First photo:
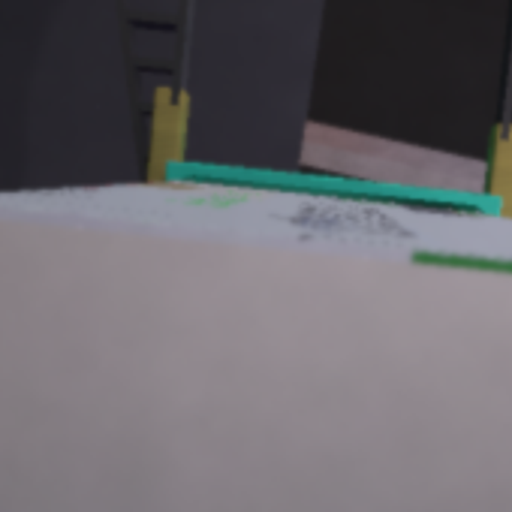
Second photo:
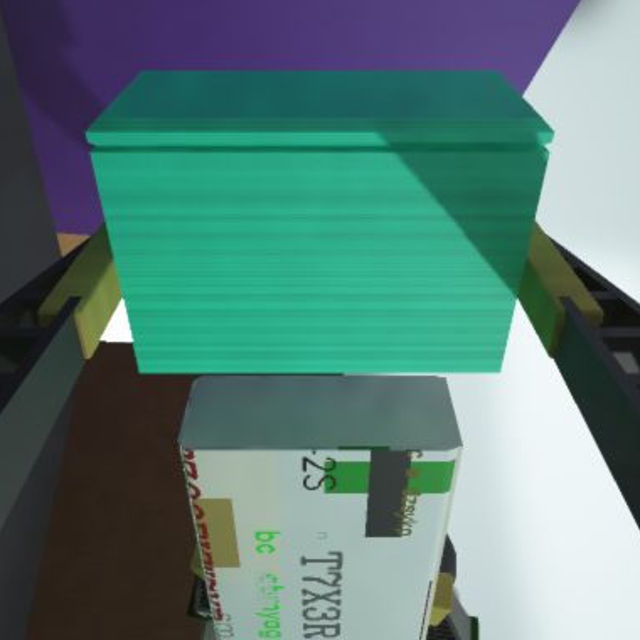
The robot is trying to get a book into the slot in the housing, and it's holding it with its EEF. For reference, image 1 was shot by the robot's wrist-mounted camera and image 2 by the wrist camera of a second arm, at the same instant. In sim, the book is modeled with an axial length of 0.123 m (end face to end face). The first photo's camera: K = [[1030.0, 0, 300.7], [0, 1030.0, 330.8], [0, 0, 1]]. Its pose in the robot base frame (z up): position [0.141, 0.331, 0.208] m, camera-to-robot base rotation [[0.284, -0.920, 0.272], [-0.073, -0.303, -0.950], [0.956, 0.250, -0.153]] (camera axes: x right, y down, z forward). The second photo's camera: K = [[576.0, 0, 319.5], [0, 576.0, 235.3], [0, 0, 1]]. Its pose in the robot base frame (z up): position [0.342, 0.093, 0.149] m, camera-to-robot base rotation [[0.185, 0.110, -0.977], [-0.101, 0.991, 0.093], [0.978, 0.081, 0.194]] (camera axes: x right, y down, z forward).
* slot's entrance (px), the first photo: x=326, y=247
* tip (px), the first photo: x=326, y=259
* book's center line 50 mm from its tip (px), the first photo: x=328, y=290
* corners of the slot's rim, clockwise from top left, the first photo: x=176, y=173, x=490, y=206, x=475, y=320, x=166, y=287
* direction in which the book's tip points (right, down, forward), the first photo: [0.02, -0.15, 0.99]
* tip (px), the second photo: x=319, y=409
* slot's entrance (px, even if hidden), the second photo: x=320, y=326
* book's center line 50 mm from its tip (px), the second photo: x=319, y=528
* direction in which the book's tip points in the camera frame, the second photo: [0.00, -0.85, -0.52]
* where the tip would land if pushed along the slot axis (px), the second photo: x=319, y=325
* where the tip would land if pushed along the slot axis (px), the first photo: x=326, y=249

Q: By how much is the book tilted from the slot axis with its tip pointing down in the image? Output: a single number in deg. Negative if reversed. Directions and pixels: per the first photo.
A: 0

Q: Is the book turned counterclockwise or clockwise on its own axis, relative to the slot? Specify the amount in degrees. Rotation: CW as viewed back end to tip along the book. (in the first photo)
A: 0°

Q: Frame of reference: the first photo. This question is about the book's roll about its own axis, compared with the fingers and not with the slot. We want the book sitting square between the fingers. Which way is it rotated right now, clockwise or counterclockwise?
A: Right now it's rotated clockwise, by 9°.
